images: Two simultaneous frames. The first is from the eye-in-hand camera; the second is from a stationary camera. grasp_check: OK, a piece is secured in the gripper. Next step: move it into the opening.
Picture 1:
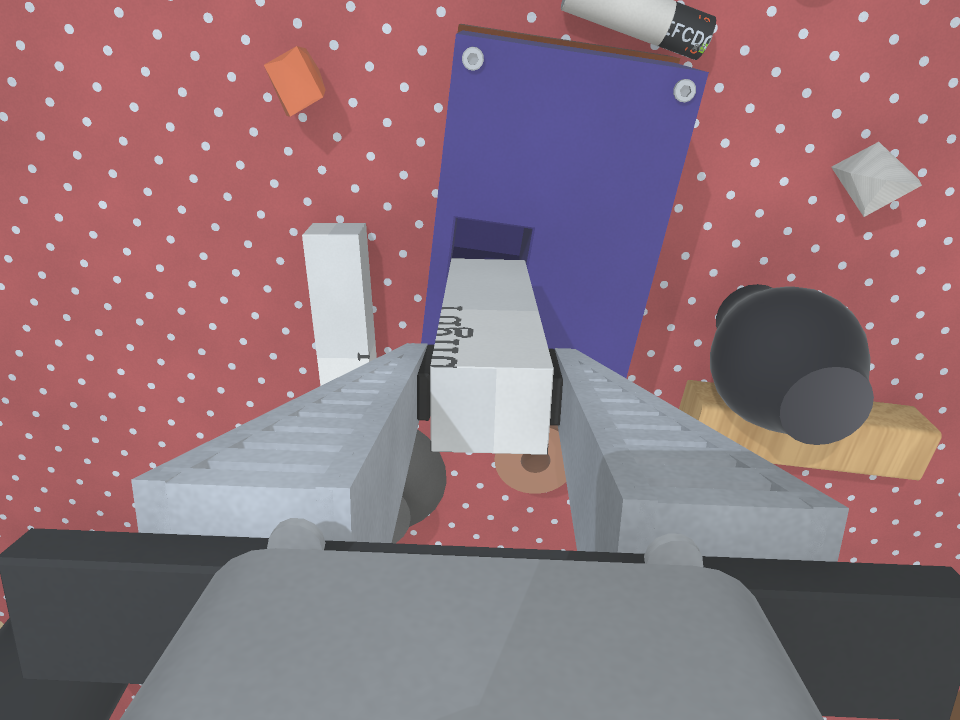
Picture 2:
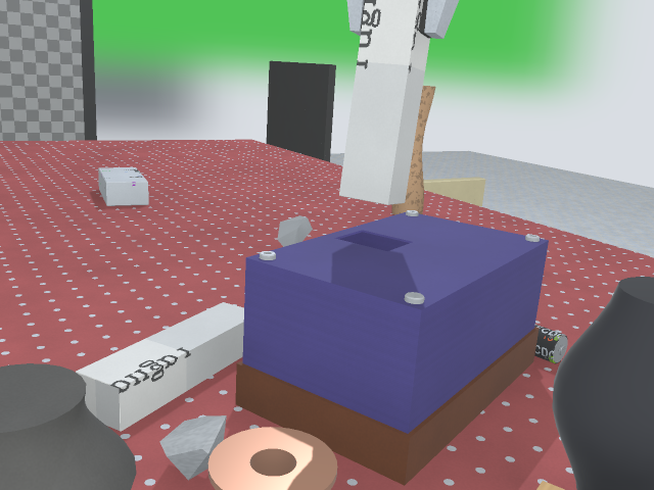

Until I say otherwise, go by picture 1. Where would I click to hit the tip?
(487, 287)

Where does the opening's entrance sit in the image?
(489, 254)

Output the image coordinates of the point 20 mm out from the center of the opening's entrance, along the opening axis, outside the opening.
(488, 275)

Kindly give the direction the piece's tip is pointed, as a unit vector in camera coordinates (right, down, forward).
[0.01, -0.36, 0.93]

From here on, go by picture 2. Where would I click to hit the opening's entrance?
(374, 240)

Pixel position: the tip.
(372, 199)

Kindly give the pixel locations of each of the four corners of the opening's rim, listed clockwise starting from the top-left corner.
(336, 238), (362, 230), (411, 241), (386, 250)

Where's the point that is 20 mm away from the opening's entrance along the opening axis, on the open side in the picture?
(378, 192)

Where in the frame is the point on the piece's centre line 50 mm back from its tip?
(390, 71)

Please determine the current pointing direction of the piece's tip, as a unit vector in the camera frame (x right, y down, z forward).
[-0.13, 0.97, 0.19]

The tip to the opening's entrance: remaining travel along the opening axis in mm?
17.6 mm

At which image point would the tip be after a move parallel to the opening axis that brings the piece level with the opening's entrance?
(368, 242)

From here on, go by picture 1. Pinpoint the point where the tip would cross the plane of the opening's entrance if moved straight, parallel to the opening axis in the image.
(488, 267)

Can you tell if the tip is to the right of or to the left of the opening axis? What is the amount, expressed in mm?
left, 0.4 mm

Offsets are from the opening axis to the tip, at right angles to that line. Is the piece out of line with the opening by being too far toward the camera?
No

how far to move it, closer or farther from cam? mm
closer, 4.4 mm

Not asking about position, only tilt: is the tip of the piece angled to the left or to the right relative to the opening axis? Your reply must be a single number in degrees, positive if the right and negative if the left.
-1

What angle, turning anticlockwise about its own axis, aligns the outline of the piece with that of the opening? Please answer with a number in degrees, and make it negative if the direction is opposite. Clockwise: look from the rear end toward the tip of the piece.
-7

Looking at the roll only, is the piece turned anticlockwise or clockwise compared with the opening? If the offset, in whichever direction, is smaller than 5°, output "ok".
anticlockwise

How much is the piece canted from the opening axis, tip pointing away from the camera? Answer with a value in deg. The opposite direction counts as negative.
6

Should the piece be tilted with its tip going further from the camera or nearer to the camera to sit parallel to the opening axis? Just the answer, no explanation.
nearer

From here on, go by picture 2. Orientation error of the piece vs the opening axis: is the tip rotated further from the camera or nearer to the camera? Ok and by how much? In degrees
nearer, 5°

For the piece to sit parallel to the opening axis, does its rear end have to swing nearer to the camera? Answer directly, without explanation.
yes
